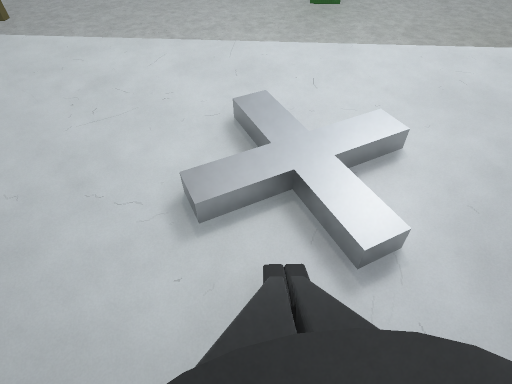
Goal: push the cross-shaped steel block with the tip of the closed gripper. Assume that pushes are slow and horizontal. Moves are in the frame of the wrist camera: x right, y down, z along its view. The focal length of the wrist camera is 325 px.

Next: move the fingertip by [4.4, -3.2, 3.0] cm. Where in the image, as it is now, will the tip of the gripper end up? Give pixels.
[365, 198]

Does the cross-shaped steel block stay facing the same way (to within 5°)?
No
